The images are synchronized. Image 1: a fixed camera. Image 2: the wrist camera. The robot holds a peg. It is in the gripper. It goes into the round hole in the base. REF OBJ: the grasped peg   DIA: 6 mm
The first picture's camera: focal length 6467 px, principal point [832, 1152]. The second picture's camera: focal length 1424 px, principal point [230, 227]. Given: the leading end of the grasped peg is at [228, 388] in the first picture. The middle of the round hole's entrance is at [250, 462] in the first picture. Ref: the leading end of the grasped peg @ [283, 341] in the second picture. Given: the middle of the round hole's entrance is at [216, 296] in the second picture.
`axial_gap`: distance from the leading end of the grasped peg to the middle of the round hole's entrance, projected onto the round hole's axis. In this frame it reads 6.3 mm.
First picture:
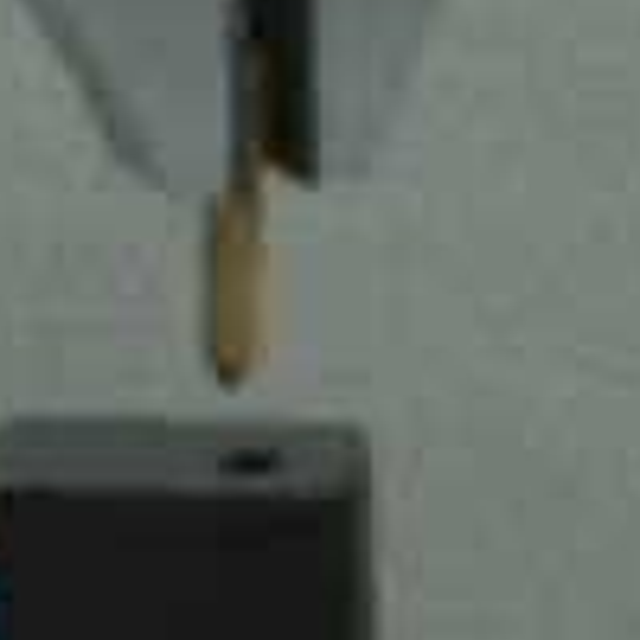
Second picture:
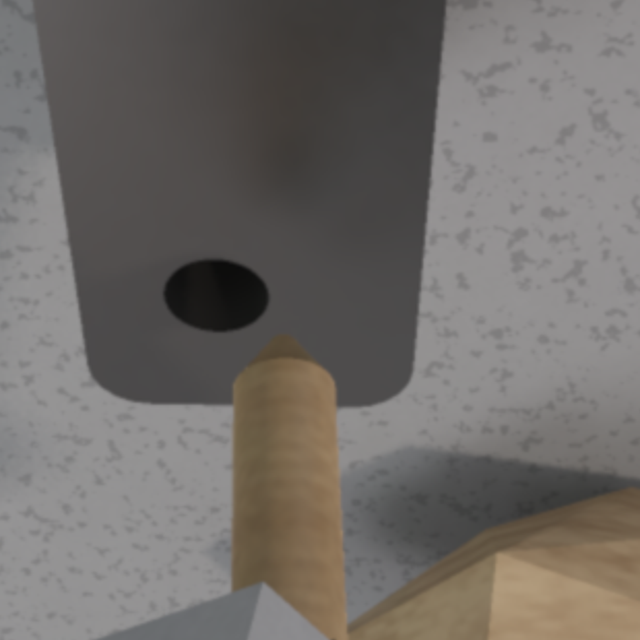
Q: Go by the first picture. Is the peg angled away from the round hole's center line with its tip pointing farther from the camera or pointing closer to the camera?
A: Closer
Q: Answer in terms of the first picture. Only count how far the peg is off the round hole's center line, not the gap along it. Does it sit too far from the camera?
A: Yes.
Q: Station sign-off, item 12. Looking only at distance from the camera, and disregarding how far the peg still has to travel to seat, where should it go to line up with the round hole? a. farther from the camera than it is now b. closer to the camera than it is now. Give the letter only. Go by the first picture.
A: b
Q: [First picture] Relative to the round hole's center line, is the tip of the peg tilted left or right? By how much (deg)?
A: Left, 4°
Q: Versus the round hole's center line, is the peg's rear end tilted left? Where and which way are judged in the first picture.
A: No
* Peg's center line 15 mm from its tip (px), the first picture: [231, 246]
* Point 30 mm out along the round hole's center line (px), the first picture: [238, 178]
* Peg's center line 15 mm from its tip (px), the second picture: [287, 561]
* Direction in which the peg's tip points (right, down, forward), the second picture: [0.01, -0.73, 0.68]
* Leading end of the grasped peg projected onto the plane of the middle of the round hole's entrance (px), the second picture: [285, 267]
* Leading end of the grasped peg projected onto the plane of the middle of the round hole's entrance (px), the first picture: [230, 447]
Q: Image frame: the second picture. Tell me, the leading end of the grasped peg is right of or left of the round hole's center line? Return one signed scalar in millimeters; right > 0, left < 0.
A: 4.4
